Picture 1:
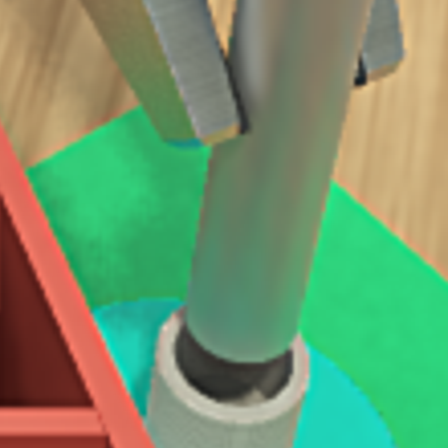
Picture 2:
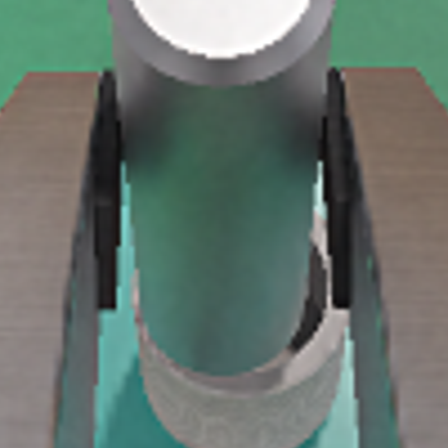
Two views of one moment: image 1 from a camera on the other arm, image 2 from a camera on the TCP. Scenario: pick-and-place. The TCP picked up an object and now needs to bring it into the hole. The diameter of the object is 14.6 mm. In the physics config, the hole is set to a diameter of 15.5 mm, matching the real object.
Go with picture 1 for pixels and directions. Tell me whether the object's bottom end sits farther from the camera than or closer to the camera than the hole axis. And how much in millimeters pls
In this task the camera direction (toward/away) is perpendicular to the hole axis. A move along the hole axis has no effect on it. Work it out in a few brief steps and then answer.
Picture 1: leading end at (239, 322), hole at (233, 355)
Picture 2: leading end at (222, 298), hole at (242, 287)
Let g be the gap along the axis, d the offset away from picture 1's camera, and s the offset to the right in picture 1
s ≈ 0.0 mm
In picture 1 it looks 4.3 mm out along the axis: 0.59 g + 0.81 d = 4.3
In picture 2 it looks -0.9 mm out along the axis: 0.28 g - 0.73 d + 0.63 s = -0.9
Solving: g = 3.7 mm, d = 2.6 mm
Answer: Farther, 2.6 mm
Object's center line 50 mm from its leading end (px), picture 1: (291, 61)
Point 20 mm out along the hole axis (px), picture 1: (252, 260)
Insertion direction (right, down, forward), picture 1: [0.02, 0.74, 0.67]
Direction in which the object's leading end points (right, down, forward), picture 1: [0.02, 0.74, 0.67]
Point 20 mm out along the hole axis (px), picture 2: (242, 219)
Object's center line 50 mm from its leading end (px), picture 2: (221, 97)
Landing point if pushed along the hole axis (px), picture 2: (222, 309)
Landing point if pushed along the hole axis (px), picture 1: (236, 339)
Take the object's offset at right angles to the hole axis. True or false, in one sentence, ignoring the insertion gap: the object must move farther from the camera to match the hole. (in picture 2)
True, it must move farther from the camera.
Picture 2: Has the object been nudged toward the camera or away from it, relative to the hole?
Toward it
